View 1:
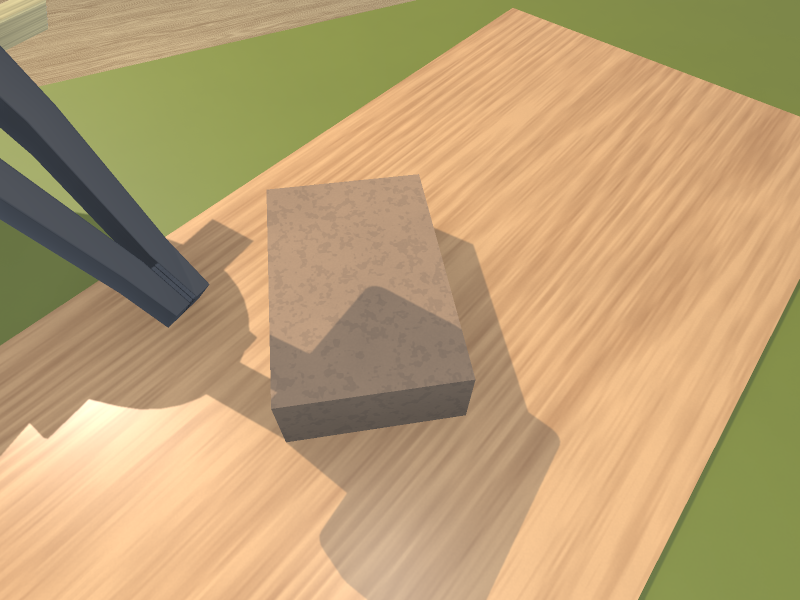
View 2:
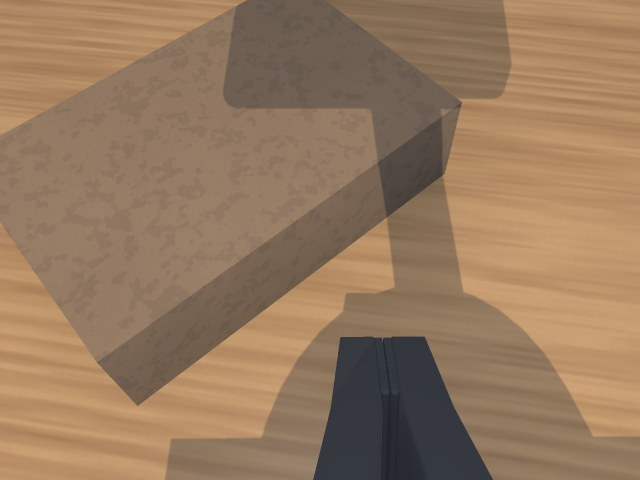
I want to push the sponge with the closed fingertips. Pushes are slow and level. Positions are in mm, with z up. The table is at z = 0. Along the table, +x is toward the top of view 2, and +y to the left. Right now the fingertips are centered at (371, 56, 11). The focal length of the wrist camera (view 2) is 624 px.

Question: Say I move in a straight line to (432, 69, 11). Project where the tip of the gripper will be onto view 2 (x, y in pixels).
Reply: (319, 162)

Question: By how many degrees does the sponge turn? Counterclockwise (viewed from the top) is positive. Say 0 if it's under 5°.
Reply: 26

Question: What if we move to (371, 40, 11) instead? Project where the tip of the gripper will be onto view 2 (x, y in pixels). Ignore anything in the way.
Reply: (452, 381)
